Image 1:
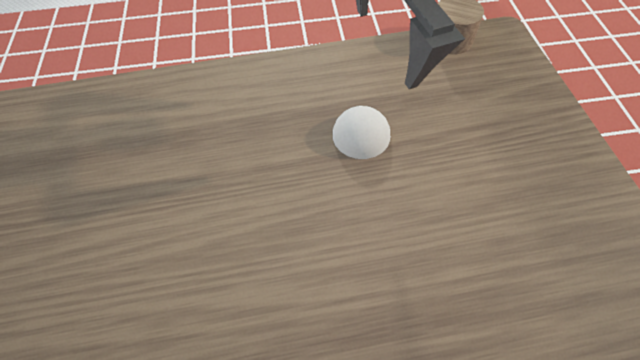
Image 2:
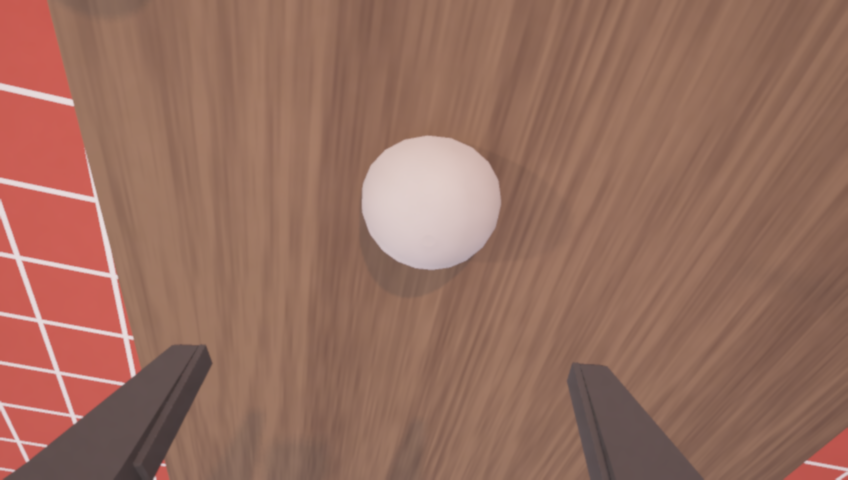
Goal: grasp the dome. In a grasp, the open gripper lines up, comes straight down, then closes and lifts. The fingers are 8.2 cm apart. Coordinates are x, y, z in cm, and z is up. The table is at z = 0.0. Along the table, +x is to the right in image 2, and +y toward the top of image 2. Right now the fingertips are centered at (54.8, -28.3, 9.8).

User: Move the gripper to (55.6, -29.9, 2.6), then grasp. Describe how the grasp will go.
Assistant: It slips out as the fingers close.

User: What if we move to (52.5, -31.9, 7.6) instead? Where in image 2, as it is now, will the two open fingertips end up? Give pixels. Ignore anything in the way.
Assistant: (195, 373) and (457, 386)

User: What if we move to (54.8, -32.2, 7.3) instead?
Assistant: (274, 375) and (531, 388)

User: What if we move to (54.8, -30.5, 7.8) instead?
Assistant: (258, 349) and (541, 363)

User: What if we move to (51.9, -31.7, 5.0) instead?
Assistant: (210, 310) and (440, 321)

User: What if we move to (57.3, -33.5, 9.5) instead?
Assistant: (341, 463) and (618, 479)

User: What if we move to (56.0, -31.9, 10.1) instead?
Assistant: (285, 453) and (592, 469)

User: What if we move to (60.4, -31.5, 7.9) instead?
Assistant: (449, 382) and (729, 395)
